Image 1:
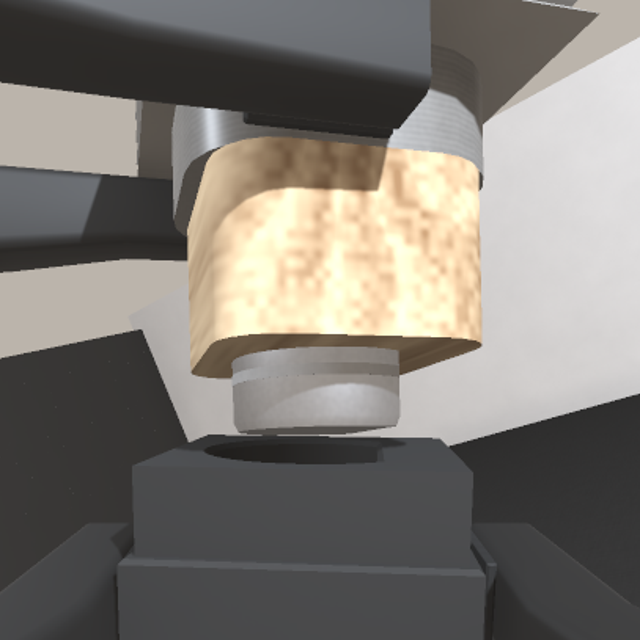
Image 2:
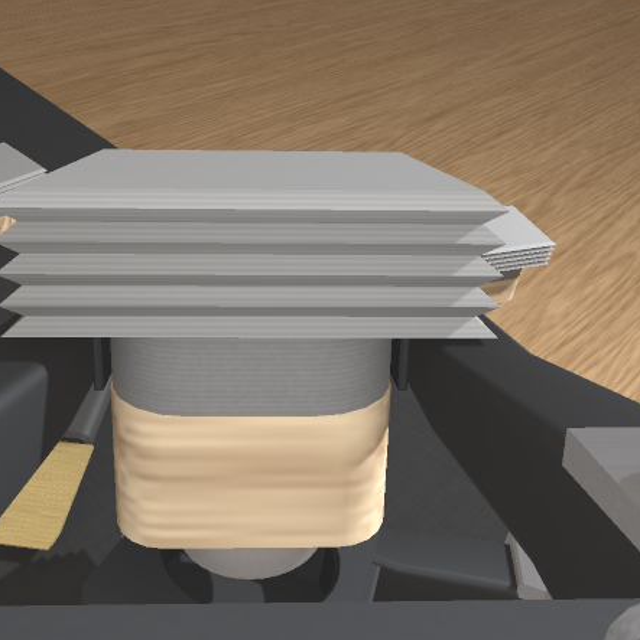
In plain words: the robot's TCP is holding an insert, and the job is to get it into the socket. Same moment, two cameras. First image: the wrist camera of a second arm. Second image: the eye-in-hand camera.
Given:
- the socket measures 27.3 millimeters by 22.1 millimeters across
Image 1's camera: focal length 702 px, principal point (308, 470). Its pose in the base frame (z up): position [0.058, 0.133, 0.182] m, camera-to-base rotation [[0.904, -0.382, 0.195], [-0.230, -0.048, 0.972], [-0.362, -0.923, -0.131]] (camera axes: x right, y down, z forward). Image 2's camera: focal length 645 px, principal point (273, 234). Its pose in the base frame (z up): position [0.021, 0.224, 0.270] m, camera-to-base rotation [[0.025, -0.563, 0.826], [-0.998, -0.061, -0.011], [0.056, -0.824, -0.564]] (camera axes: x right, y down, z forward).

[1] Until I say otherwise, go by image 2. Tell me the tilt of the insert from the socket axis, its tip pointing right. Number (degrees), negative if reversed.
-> +8.2
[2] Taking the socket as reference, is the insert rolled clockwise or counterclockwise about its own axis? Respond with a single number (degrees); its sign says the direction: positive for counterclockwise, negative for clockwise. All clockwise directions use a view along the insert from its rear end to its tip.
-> +20.2
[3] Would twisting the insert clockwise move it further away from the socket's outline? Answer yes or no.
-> No
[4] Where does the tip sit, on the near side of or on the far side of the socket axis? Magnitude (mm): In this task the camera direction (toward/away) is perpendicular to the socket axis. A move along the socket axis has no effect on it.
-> 1.6 mm to the far side
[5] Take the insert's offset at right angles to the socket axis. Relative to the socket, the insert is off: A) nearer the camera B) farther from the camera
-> B
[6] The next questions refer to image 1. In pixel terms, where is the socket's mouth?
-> (312, 449)
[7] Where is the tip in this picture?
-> (324, 430)
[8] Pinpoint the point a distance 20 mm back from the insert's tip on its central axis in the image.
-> (320, 280)
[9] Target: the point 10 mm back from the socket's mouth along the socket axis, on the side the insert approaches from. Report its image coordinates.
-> (313, 373)
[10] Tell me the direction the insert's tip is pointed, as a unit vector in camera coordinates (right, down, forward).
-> [0.02, 1.00, 0.01]
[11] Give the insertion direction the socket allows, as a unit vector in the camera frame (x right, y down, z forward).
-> [-0.01, 0.99, 0.15]
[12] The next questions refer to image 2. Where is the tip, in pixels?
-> (250, 526)
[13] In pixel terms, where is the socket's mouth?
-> (250, 546)
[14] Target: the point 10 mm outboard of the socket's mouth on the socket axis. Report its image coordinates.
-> (260, 491)
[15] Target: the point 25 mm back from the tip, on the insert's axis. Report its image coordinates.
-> (251, 382)
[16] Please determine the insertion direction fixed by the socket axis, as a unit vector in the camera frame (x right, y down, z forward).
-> [-0.16, 0.96, 0.23]
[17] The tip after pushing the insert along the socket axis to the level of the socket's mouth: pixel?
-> (248, 539)
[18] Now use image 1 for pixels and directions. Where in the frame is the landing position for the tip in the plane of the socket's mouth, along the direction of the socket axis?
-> (324, 448)
